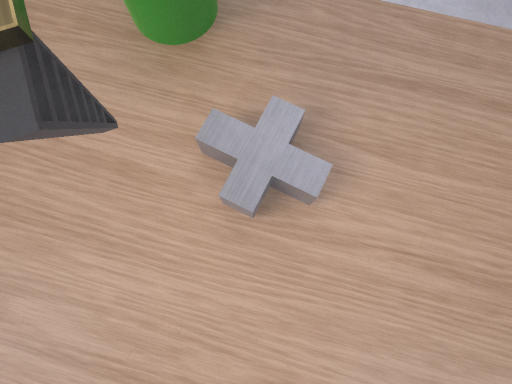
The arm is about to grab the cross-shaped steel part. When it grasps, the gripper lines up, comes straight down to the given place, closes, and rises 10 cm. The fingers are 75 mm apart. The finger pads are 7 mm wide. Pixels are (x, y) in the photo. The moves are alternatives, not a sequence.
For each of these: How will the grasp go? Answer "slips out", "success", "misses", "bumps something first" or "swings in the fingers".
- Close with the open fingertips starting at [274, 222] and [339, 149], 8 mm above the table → swings in the fingers
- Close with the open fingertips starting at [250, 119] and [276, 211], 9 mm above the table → success
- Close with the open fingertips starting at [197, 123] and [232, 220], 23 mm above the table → slips out
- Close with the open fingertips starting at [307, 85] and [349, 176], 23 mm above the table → misses
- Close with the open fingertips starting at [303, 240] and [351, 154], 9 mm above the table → misses
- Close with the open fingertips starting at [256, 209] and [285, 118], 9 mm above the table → bumps something first
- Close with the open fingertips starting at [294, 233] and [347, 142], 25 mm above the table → swings in the fingers
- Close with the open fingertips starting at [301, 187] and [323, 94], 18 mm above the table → bumps something first
